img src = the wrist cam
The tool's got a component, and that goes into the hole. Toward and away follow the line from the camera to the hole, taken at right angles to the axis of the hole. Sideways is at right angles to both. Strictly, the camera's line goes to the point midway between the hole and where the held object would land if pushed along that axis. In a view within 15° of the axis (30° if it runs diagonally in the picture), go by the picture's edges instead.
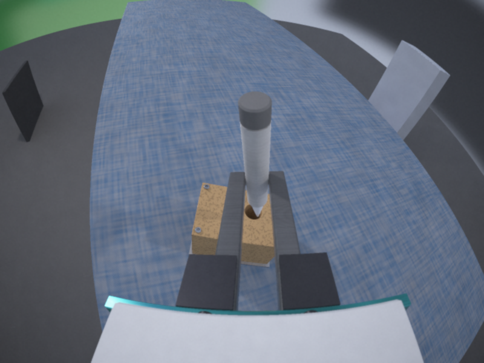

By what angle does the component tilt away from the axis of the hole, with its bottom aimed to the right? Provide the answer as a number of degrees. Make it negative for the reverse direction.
11
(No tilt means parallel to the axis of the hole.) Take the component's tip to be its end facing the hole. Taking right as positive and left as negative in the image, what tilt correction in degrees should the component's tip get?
-11°
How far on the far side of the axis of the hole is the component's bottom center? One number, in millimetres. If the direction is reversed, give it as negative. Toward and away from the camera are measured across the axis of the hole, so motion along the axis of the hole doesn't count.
-13.2
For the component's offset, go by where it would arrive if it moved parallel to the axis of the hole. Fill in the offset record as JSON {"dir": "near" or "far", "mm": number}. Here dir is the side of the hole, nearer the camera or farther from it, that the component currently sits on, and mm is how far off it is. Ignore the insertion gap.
{"dir": "near", "mm": 13.2}
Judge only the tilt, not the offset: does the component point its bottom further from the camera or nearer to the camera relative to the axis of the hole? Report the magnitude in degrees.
further, 10 degrees
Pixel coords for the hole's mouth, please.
(253, 211)
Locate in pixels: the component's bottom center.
(257, 215)
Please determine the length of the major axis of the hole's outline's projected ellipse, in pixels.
18 px
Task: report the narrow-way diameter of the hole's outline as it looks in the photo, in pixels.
15 px
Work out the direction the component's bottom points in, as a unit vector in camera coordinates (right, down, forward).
[0.07, 0.53, 0.85]
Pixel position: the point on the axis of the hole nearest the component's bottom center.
(257, 203)
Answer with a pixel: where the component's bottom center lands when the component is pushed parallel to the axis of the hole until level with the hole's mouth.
(253, 224)
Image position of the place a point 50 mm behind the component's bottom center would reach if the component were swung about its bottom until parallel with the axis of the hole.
(272, 185)
